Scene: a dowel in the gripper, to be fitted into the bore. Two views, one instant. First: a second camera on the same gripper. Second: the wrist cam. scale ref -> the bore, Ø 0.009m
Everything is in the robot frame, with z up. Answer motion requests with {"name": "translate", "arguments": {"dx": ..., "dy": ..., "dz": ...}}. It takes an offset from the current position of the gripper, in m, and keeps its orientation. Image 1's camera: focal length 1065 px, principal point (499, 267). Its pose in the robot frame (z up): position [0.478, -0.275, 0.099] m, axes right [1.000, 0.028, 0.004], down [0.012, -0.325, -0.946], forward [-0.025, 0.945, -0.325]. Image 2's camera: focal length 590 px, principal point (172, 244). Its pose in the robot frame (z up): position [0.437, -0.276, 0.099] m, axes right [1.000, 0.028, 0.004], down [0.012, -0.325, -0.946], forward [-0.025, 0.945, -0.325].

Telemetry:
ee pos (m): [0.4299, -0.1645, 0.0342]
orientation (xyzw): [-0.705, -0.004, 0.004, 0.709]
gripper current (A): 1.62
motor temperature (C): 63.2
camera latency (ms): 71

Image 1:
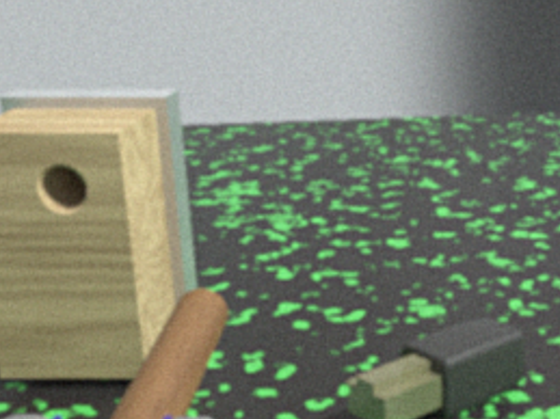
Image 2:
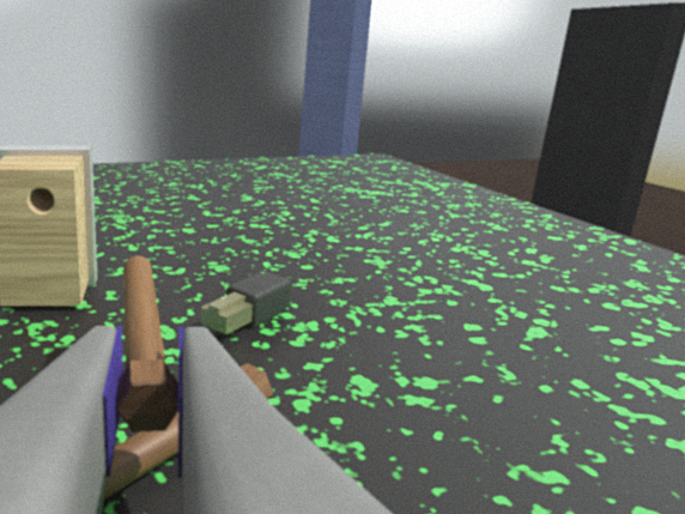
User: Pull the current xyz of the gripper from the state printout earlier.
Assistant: [0.4299, -0.1645, 0.0342]

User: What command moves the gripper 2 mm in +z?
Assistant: {"name": "translate", "arguments": {"dx": 0.0000, "dy": 0.0000, "dz": 0.0020}}

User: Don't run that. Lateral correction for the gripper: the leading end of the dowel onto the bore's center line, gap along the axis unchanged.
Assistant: {"name": "translate", "arguments": {"dx": -0.0357, "dy": -0.0018, "dz": 0.0120}}
